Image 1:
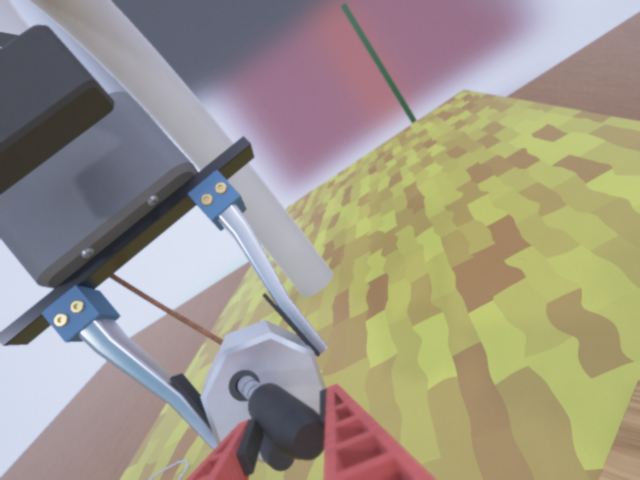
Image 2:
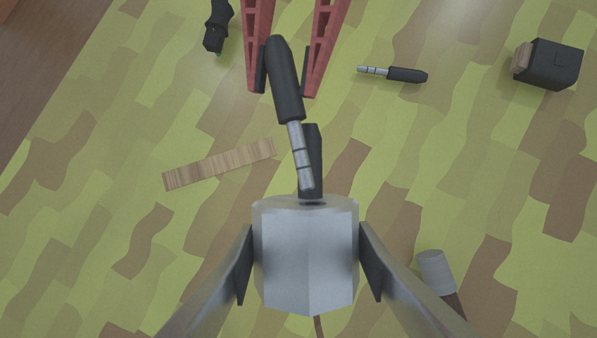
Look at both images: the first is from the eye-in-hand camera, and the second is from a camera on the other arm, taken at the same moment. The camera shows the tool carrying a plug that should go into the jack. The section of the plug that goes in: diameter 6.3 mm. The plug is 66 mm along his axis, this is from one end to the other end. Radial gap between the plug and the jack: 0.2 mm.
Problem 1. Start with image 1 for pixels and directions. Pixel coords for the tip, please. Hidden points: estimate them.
[245, 384]

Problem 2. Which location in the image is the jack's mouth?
[244, 385]

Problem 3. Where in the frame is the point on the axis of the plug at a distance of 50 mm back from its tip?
[288, 422]

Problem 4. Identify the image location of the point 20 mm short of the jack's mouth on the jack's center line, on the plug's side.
[245, 402]

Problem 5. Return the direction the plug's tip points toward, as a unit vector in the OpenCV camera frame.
[-0.38, 0.12, 0.92]

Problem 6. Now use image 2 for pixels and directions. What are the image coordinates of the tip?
[308, 189]

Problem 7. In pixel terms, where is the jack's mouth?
[312, 203]

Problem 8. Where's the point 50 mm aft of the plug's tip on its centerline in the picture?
[282, 75]

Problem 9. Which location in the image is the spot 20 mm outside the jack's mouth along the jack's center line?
[311, 156]

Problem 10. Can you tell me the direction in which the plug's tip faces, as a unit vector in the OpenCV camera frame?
[0.22, 0.98, -0.04]

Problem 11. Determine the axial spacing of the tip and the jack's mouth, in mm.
6.0 mm

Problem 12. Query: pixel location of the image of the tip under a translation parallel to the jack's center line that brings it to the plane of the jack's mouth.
[308, 204]

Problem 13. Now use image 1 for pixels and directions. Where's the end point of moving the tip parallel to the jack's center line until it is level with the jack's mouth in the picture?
[245, 380]

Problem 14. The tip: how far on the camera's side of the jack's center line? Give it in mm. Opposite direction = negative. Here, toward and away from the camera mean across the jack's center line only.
2.0

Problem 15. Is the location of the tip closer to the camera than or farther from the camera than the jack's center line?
Closer

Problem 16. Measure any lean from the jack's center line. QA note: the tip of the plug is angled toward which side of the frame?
Left

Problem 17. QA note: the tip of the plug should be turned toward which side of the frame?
Right

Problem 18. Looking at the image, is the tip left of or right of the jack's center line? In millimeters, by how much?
Right, 0.6 mm

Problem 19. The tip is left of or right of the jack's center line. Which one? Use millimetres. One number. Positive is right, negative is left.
0.6

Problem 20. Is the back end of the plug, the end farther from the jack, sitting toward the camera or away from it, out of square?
Toward the camera

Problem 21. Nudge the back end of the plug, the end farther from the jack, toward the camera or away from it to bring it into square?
Away from it
